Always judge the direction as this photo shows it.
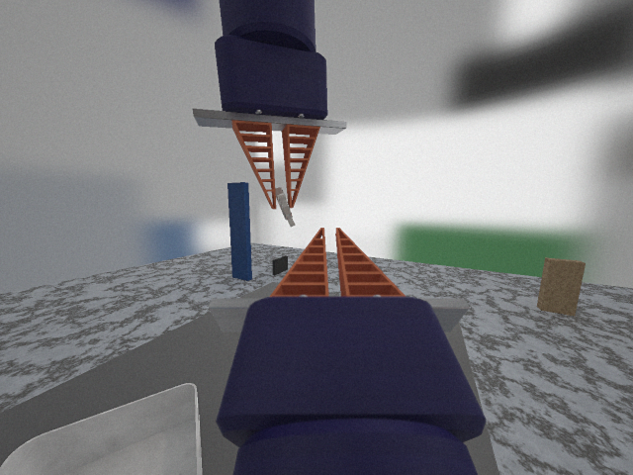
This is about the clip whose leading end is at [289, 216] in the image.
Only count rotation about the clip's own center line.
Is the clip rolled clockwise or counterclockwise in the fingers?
Counterclockwise
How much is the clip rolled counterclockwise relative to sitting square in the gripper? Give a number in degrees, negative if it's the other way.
20
